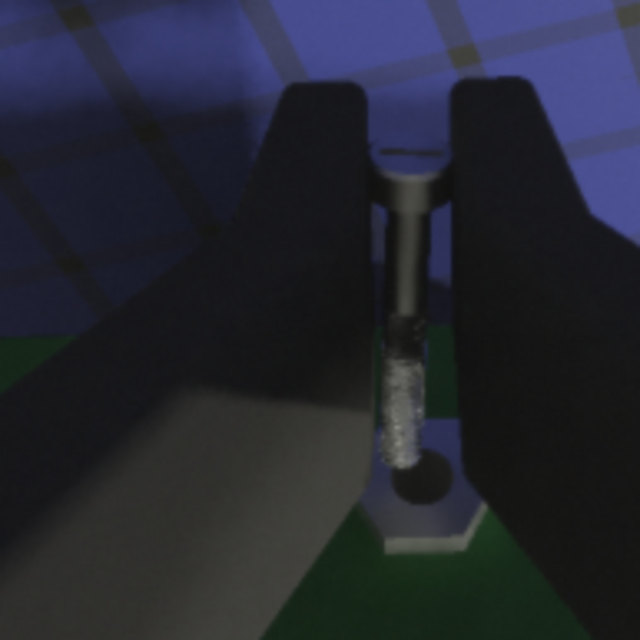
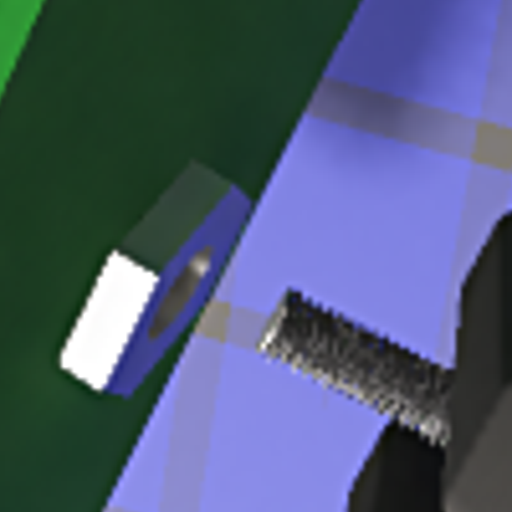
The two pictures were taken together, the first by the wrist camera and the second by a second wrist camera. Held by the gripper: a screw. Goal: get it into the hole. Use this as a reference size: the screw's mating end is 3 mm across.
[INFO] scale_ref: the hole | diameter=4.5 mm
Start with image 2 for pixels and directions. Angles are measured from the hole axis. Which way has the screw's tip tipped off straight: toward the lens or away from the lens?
Toward the lens, by 15.2°.

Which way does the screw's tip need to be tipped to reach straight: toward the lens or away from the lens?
Away from the lens, by 15.2°.

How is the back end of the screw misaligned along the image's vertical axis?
Tilted up

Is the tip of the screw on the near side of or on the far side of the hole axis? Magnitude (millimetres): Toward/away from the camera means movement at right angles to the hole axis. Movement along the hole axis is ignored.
Near side, 1.2 mm

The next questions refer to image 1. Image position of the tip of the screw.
(399, 453)

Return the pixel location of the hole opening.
(422, 476)

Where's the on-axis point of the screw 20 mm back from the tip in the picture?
(409, 208)

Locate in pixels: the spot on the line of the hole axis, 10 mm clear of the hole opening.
(420, 394)

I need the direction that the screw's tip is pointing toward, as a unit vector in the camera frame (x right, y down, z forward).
[-0.04, 0.90, 0.42]

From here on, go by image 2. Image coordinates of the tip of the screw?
(272, 319)

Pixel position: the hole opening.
(180, 292)

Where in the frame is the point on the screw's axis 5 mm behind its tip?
(385, 376)

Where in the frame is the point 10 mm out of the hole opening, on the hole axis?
(393, 425)

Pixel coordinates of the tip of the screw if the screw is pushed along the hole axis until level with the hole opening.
(189, 267)

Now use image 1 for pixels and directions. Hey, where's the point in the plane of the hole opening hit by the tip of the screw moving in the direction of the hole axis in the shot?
(400, 484)
